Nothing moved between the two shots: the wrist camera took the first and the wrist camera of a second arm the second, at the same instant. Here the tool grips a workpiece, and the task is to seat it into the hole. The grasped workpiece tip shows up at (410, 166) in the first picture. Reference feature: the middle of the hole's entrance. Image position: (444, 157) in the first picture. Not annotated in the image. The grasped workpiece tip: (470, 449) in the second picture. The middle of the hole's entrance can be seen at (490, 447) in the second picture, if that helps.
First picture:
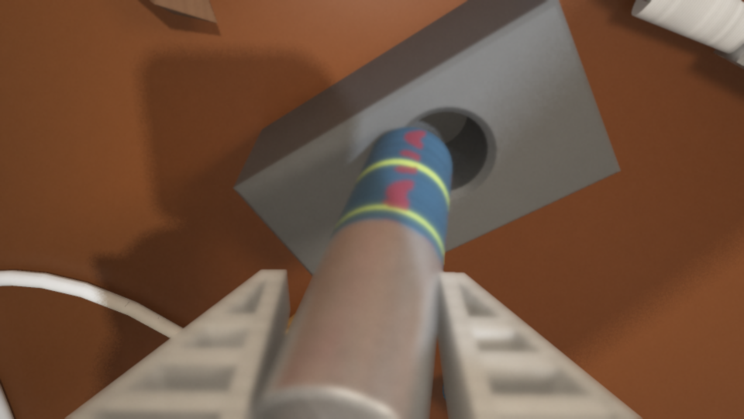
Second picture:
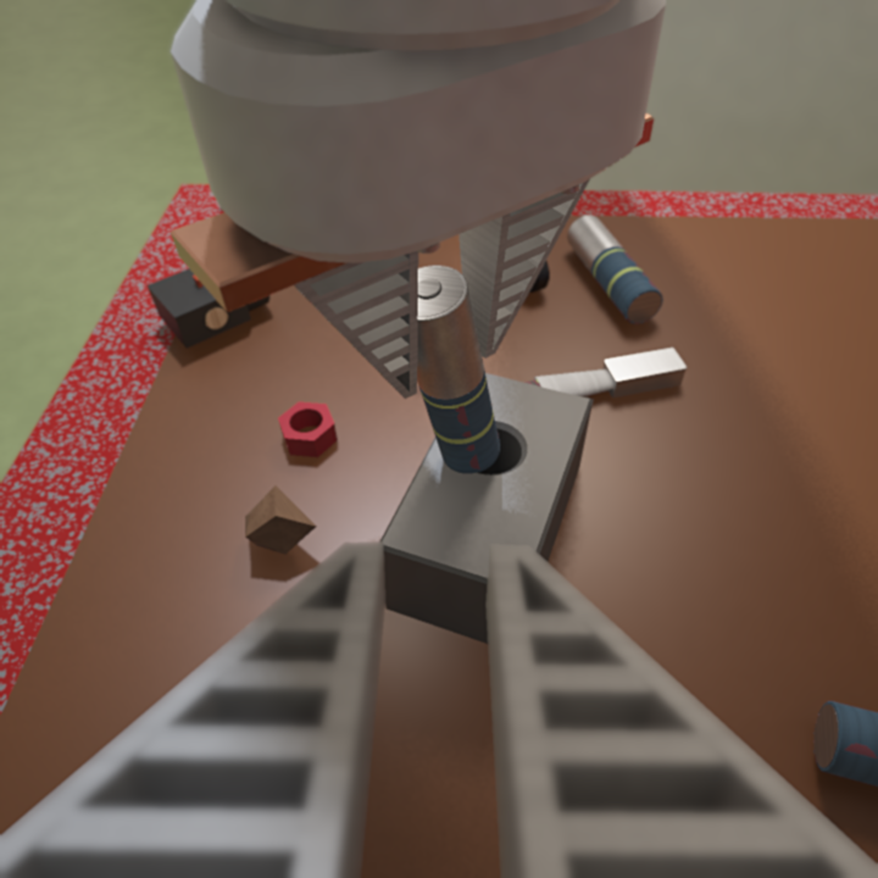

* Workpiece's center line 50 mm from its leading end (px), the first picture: (363, 338)
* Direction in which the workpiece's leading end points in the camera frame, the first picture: [0.19, -0.52, 0.84]
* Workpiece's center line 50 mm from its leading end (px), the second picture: (440, 336)
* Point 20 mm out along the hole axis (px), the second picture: (492, 402)
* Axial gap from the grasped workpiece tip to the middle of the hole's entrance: 4 mm
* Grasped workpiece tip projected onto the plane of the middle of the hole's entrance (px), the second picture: (470, 459)
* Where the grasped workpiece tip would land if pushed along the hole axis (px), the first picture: (408, 157)
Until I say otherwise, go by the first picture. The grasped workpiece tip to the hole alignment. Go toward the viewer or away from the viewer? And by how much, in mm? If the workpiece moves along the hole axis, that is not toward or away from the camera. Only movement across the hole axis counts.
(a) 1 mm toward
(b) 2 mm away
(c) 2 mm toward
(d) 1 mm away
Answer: b
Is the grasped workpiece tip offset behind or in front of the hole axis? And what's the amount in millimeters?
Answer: In front, 2 mm
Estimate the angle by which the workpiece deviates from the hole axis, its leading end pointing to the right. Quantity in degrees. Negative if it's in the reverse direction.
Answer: +10
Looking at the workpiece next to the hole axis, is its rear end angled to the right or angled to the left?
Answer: Left
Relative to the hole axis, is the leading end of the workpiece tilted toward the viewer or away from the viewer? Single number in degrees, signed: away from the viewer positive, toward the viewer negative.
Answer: +4
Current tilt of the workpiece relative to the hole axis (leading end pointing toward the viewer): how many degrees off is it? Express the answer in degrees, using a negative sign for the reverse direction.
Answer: -4
